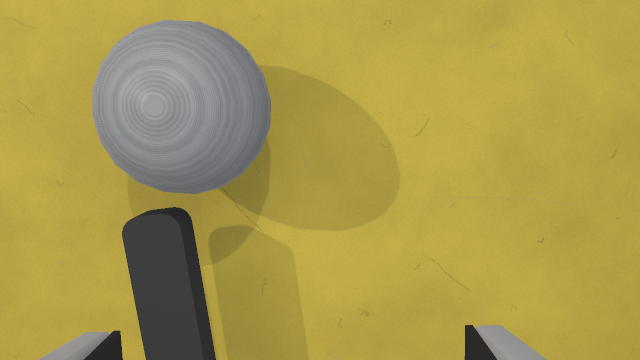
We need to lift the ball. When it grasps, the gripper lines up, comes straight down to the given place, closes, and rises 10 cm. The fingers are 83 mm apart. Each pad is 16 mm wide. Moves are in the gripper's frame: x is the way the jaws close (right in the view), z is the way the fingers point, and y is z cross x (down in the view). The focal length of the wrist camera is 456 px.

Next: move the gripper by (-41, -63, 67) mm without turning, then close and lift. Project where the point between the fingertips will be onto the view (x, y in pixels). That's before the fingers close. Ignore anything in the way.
(191, 109)

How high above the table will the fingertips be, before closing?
26 mm

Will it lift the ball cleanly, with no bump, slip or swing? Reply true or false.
true

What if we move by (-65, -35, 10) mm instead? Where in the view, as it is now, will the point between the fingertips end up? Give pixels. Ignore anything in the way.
(40, 215)

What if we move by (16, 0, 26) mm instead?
(352, 313)

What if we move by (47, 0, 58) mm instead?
(431, 275)

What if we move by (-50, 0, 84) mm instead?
(191, 260)

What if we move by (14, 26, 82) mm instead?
(341, 318)

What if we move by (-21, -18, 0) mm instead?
(204, 290)
